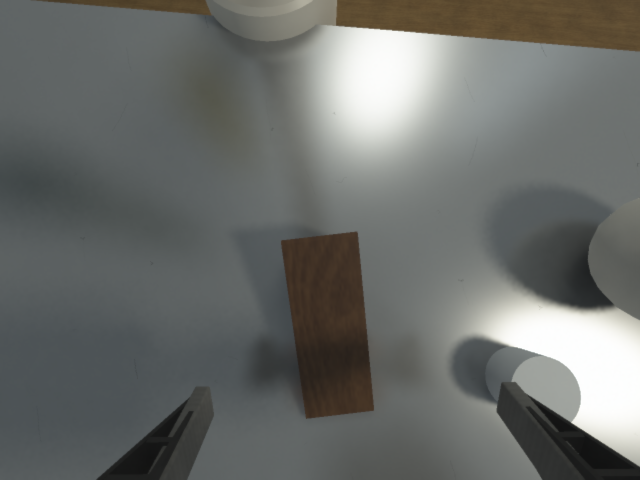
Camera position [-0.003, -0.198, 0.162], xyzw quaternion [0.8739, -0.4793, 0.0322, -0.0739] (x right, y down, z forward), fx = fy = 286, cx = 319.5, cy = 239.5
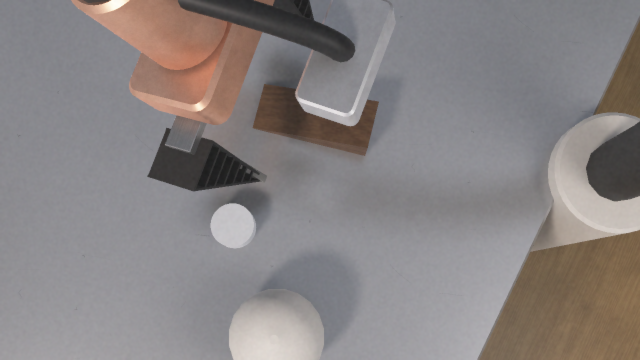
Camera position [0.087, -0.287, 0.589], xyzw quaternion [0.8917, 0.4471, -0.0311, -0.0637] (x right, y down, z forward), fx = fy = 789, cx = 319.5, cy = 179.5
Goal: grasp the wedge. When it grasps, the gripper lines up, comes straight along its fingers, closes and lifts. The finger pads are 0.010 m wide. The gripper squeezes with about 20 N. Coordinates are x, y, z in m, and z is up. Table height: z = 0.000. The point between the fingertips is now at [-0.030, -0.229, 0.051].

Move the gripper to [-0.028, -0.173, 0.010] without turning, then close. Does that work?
No.

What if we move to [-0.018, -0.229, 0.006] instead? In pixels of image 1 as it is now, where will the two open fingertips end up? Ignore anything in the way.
[260, 344] and [456, 341]

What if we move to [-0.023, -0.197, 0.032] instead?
[180, 325] and [413, 321]
